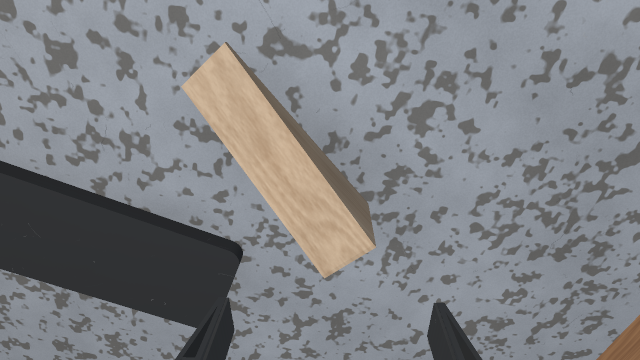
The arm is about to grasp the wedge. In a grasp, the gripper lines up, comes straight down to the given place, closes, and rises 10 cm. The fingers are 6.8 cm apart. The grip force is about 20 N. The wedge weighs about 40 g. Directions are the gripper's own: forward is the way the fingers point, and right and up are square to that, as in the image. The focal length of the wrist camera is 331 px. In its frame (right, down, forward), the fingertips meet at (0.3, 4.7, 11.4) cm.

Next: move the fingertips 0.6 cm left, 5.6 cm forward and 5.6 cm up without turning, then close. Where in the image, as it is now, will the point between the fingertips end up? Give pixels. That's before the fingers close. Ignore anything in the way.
(319, 113)

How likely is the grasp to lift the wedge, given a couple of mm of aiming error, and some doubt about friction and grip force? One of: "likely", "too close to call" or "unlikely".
unlikely

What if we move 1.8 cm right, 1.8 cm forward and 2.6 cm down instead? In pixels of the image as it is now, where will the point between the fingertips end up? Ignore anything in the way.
(372, 326)

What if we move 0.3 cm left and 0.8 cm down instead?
(321, 332)

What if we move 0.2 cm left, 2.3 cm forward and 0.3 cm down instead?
(326, 275)

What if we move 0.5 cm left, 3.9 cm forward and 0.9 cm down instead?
(320, 261)

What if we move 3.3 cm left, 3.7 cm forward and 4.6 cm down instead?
(264, 318)

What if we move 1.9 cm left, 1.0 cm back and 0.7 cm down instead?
(272, 355)

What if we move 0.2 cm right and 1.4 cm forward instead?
(334, 286)

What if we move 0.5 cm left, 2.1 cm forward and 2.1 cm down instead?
(318, 310)
